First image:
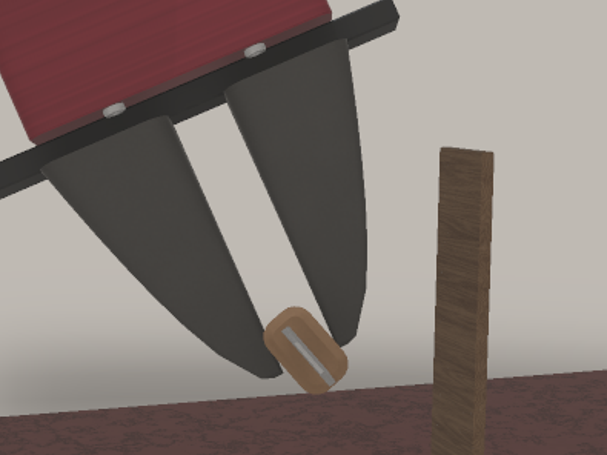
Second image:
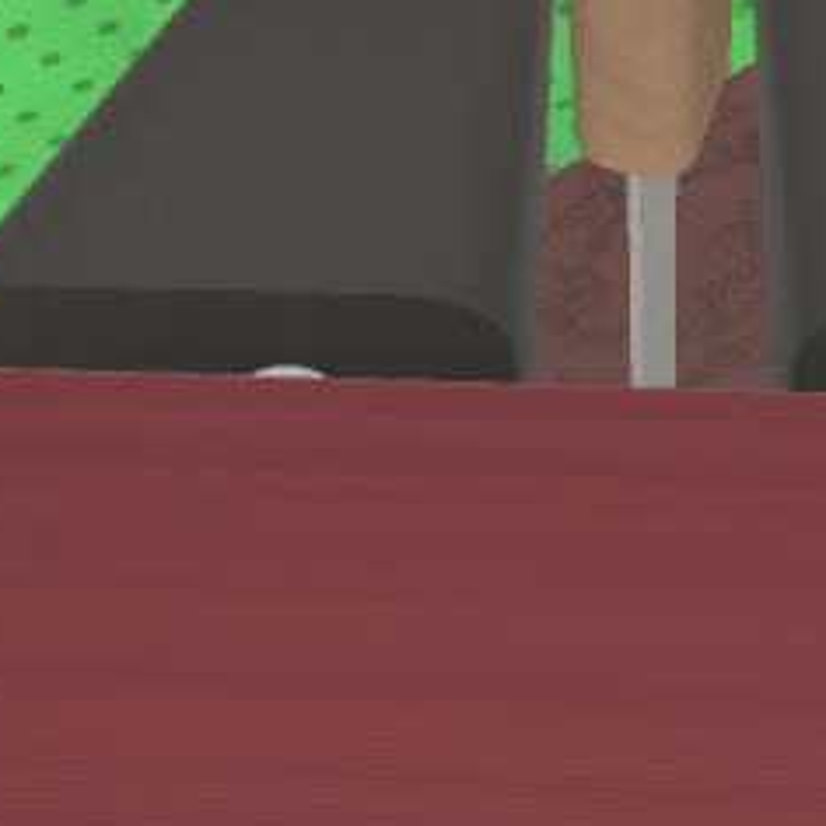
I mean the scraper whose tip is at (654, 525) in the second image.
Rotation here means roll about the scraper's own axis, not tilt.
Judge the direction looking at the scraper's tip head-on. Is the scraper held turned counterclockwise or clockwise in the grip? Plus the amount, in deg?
Counterclockwise, 17°
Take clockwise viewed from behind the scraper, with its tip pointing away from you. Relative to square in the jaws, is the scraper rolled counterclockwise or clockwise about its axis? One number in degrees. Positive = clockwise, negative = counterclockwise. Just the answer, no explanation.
+17
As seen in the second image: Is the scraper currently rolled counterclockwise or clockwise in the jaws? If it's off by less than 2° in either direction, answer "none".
Clockwise
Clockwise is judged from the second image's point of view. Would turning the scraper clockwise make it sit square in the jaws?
No
